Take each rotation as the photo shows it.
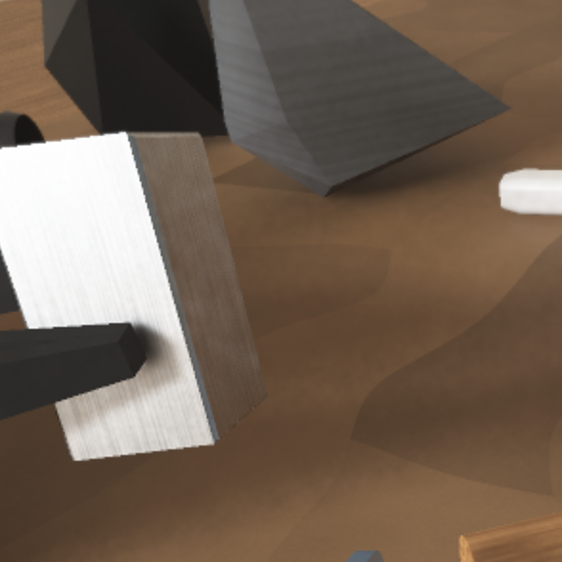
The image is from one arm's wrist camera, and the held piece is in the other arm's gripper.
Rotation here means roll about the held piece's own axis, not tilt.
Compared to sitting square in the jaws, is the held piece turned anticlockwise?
No
